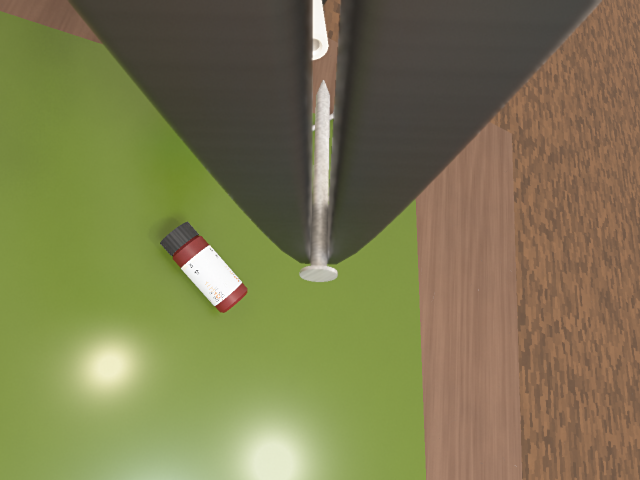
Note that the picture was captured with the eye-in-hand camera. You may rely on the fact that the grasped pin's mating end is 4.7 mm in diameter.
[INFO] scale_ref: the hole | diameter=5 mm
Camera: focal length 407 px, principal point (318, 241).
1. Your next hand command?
Swing the grasped pin's rear end 7° to the right, pivoting on its leading end. Shift the grasped pin 2.2 mm to the left and 7.3 mm nearer to the camera. Then guide it straight in.
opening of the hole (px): (312, 47)
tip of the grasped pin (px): (323, 80)
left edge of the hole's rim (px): (305, 48)
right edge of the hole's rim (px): (319, 45)
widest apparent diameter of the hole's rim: 15 px
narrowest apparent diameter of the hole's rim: 12 px
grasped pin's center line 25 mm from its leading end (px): (321, 138)
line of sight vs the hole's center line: 40°
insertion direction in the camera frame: [-0.10, -0.91, 0.41]
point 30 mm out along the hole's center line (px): (321, 115)
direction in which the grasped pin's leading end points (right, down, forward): [0.02, -0.91, 0.42]
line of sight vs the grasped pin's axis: 44°
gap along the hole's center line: 8.5 mm
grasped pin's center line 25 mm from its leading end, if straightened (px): (331, 138)
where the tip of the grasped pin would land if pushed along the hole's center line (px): (321, 63)
